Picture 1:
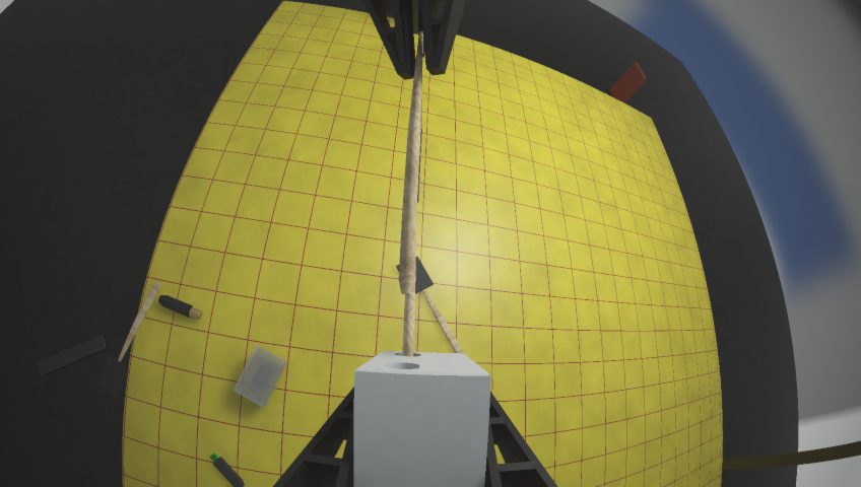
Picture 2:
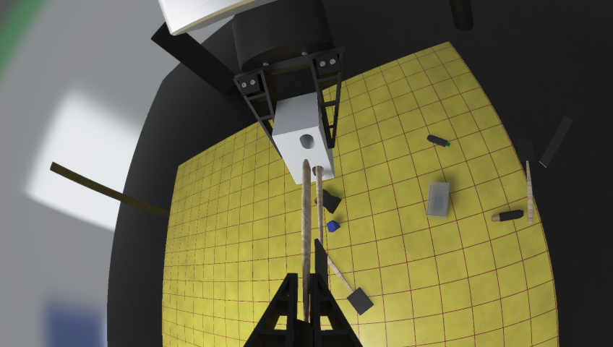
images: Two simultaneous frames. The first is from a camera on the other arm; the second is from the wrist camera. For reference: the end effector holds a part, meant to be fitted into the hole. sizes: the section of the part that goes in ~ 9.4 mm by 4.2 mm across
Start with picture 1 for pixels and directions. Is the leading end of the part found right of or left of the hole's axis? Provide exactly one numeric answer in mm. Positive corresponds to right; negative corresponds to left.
0
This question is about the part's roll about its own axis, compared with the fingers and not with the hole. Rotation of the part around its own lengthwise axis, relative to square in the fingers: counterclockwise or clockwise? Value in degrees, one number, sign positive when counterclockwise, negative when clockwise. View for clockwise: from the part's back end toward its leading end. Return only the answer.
16.3
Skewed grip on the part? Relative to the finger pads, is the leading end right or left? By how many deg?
0.0°
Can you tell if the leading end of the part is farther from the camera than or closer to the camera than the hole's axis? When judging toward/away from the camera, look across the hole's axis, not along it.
Closer
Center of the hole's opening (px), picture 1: (402, 365)
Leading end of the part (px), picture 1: (405, 293)
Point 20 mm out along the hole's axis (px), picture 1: (404, 299)
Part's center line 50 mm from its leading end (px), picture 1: (413, 143)
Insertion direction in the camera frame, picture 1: [-0.03, 0.97, -0.22]
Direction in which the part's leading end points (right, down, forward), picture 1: [-0.04, 0.97, -0.22]
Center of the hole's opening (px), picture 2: (307, 141)
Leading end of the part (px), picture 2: (306, 161)
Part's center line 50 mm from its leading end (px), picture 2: (306, 226)
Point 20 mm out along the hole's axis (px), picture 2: (307, 161)
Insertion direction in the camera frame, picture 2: [0.00, -0.77, 0.64]
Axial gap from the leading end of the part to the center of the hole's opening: 22 mm
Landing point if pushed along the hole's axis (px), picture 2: (306, 140)
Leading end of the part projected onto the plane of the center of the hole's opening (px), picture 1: (402, 366)
